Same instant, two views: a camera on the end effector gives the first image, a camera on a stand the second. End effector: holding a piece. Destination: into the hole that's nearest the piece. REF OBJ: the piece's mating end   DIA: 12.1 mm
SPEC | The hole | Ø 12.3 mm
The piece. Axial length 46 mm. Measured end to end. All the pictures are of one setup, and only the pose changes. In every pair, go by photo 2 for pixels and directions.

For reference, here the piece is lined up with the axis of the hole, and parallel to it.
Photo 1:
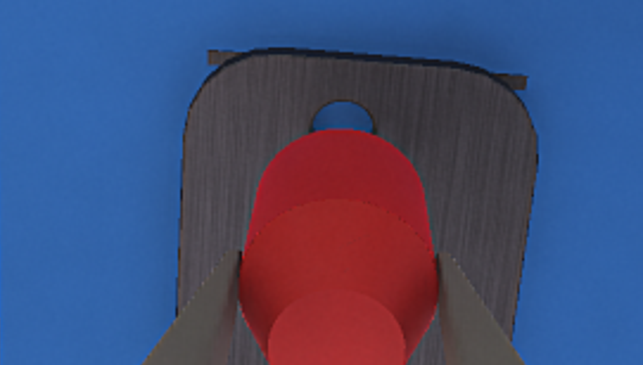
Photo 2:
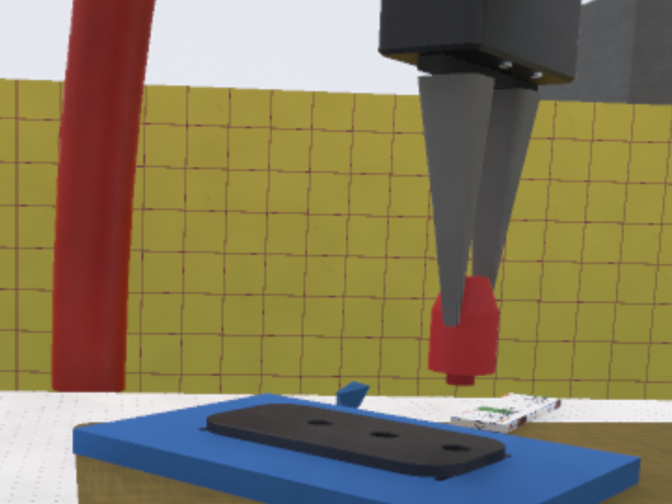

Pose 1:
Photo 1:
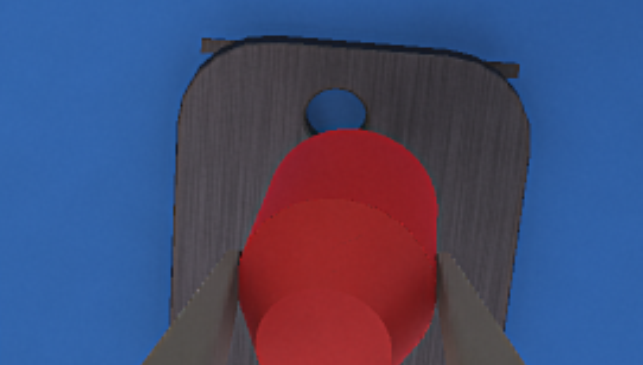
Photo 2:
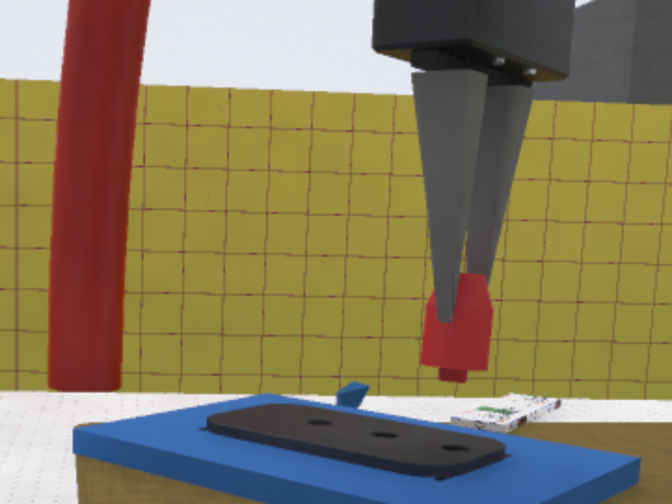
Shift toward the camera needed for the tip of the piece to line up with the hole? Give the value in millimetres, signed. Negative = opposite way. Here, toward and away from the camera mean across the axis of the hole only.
-3
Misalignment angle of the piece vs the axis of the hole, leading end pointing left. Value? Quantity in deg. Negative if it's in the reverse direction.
+2
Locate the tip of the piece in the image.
(452, 381)
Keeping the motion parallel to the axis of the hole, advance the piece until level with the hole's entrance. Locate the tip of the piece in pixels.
(447, 448)
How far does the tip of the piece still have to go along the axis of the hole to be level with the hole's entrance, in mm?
29 mm
